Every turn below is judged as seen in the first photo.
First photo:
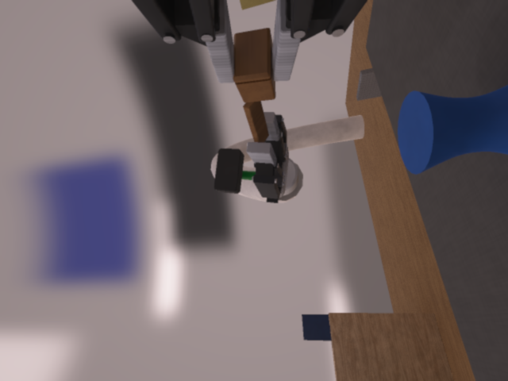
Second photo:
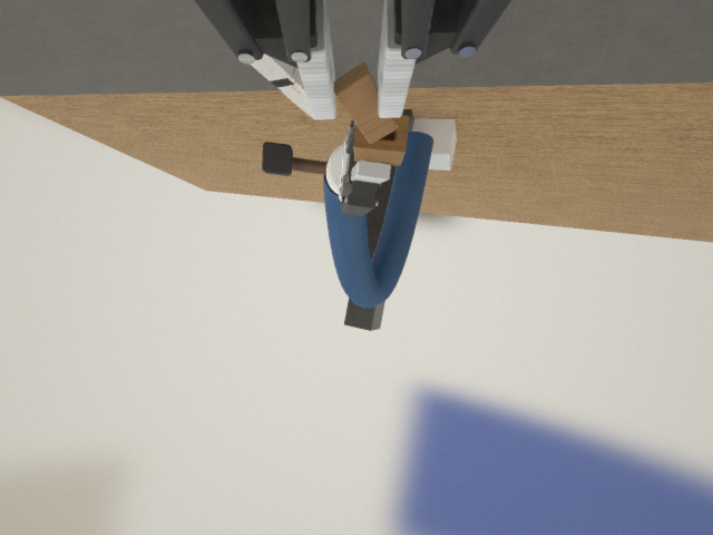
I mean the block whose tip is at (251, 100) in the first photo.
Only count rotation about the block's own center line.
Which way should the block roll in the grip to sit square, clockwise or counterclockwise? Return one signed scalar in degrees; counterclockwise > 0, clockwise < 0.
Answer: 21
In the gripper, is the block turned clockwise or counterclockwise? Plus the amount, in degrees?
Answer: Clockwise, 21°
